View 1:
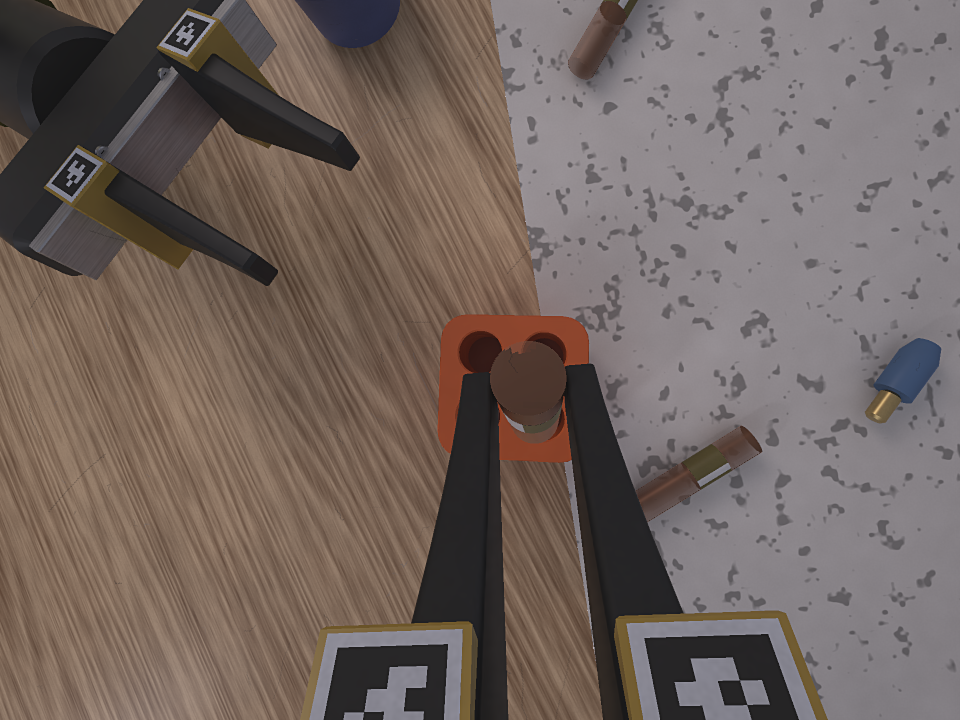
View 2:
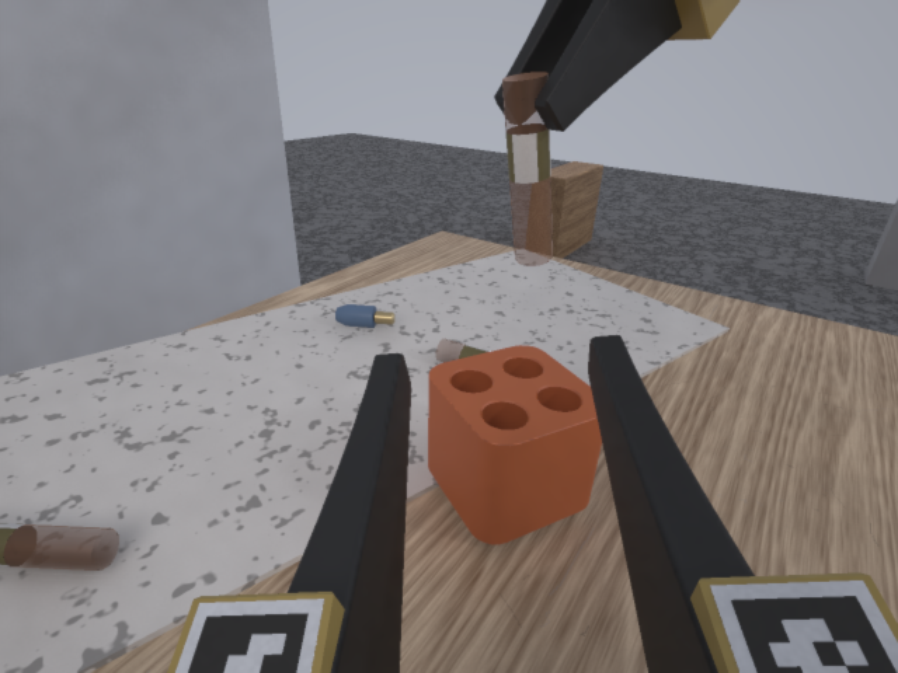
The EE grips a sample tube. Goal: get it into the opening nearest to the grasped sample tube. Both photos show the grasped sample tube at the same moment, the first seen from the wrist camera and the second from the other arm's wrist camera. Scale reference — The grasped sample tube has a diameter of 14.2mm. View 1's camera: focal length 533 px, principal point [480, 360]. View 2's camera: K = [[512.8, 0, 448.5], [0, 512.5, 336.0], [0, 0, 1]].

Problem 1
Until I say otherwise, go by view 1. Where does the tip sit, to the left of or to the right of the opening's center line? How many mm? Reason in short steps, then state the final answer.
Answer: Tip at [534, 420], opening at [542, 418]
Gap along the axis ≈ 50.4 mm
Pushed straight in, it lands at [536, 411]
Its miss has a component of 6.5 px left
Scale that way ≈ 2.56 px/mm
Offset = 6.5 / 2.56 = 2.5 mm
So: 2.5 mm left

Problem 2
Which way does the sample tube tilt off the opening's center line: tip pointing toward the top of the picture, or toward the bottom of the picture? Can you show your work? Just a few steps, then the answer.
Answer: Tip at [534, 420]
50 mm back along its center line: [529, 390]
If it were straight, that would be at [531, 436]
The difference has a component of 46.1 px toward the top of the picture
At about 4.82 px/mm, that's 46.1 / 4.82 = 9.6 mm
Its tail end leans asin(9.6 / 50) = 11° that way, so its tip points toward the bottom of the picture
So: down

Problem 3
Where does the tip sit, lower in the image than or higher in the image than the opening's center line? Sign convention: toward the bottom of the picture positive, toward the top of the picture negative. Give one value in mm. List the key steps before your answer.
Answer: Tip at [534, 420], opening at [542, 418]
Gap along the axis ≈ 50.4 mm
Pushed straight in, it lands at [536, 411]
Its miss has a component of 7.1 px toward the top of the picture
Scale that way ≈ 2.55 px/mm
Offset = 7.1 / 2.55 = 2.8 mm
So: -2.8

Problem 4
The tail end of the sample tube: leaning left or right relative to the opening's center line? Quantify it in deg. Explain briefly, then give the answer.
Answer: Tip at [534, 420]
50 mm back along its center line: [529, 390]
If it were straight, that would be at [531, 436]
The difference has a component of 1.3 px left
At about 4.82 px/mm, that's 1.3 / 4.82 = 0.3 mm
Its tail end leans asin(0.3 / 50) = 0° that way
So: 0°

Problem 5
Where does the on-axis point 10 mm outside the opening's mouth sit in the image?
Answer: [542, 420]

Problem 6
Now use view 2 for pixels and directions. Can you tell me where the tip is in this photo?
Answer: [533, 258]

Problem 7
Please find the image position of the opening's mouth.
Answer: [522, 366]

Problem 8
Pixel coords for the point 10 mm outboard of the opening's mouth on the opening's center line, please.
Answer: [525, 346]

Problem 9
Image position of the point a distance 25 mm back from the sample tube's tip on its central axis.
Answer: [530, 194]

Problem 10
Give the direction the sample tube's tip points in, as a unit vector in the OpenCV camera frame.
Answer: [0.14, 0.82, 0.55]

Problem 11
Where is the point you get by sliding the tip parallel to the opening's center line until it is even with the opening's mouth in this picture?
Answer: [521, 371]
